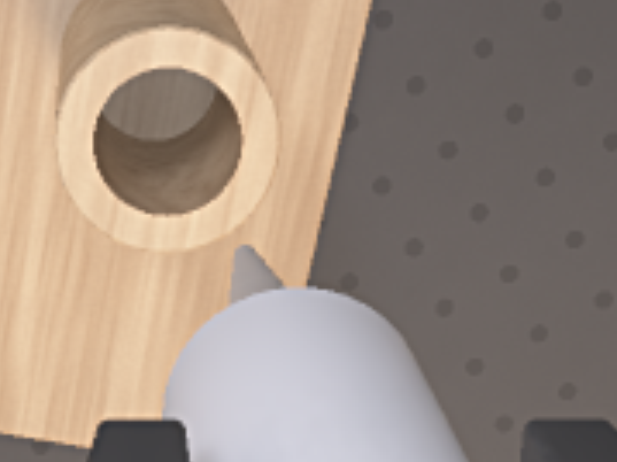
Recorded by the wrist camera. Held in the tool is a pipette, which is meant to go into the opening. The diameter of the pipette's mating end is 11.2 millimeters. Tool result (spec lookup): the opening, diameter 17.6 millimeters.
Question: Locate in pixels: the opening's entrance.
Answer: [167, 142]
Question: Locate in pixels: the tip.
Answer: [245, 255]
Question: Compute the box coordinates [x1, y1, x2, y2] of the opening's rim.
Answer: [93, 67, 242, 216]
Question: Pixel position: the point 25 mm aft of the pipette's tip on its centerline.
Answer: [268, 331]
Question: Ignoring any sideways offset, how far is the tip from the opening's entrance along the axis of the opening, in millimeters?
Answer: Hard to tell from nearly end-on: probably 28 to 51 mm. A look from the side would settle it.
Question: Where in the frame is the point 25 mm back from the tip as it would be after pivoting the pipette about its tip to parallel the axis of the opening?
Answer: [268, 331]
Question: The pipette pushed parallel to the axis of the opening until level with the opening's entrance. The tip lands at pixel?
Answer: [217, 164]
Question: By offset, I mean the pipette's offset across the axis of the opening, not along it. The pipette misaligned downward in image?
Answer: Yes
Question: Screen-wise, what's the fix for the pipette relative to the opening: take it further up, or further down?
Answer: Take it further up on the screen.
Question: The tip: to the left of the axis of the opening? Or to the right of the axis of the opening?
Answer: Right
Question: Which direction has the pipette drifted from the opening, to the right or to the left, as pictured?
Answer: It has drifted to the right.
